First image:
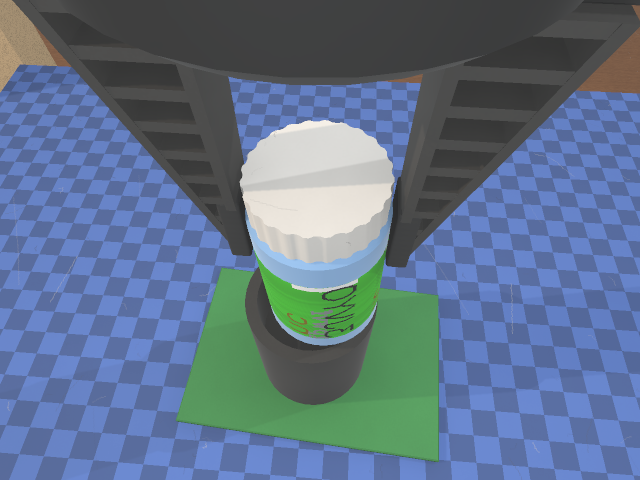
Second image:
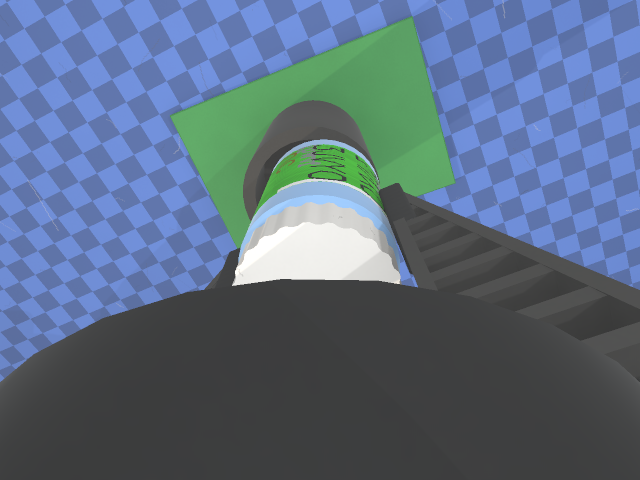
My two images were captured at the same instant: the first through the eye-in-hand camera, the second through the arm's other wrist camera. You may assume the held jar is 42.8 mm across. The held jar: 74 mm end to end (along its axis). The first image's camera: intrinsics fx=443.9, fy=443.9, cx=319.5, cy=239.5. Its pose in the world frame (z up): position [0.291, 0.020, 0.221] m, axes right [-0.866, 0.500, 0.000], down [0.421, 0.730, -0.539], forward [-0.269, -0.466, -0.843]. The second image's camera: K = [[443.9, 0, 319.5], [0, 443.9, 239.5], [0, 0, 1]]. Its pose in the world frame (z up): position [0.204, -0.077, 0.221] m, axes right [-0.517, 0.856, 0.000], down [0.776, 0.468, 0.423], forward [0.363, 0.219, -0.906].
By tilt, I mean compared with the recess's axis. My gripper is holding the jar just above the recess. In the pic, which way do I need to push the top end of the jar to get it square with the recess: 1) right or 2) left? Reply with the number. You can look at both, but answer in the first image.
1
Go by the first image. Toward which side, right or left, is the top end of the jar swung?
left
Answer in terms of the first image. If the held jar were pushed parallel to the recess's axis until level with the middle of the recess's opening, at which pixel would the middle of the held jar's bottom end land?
(323, 298)
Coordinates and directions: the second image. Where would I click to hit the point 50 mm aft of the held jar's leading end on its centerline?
(320, 253)
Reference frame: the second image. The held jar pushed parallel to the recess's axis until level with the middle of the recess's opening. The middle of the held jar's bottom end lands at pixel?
(323, 191)
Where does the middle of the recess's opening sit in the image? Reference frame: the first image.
(311, 297)
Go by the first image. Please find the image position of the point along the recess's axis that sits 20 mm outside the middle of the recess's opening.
(310, 274)
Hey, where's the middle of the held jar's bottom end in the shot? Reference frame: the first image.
(323, 295)
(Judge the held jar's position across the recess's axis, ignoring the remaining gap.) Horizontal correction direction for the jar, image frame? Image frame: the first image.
left
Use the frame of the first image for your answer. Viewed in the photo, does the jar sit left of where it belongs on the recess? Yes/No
No
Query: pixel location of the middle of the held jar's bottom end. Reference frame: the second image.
(323, 193)
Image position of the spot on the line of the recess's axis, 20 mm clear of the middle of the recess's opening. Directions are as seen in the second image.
(310, 214)
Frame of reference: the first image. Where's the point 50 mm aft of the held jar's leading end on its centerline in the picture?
(319, 225)
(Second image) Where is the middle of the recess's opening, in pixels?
(311, 195)
